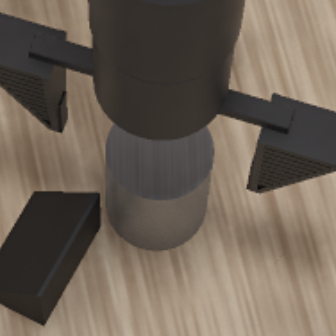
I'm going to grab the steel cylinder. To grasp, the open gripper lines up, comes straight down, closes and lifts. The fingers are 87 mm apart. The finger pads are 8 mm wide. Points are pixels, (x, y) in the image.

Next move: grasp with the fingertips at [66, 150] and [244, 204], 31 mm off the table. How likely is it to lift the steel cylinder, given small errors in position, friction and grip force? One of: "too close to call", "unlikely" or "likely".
likely
